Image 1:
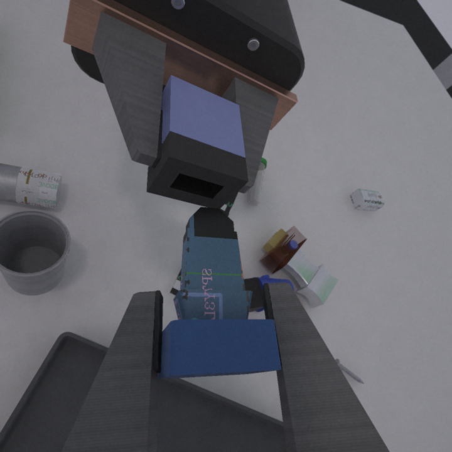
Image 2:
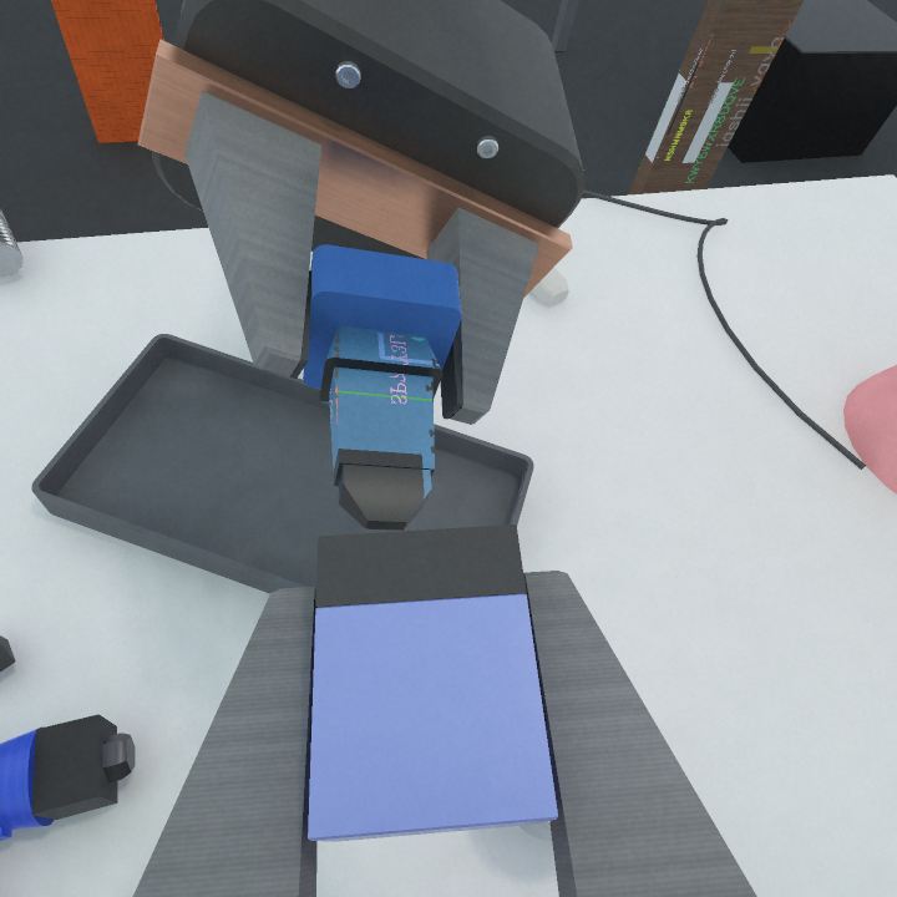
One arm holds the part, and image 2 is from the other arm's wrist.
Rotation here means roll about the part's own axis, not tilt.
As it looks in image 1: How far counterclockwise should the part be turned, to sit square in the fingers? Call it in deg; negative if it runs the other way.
16
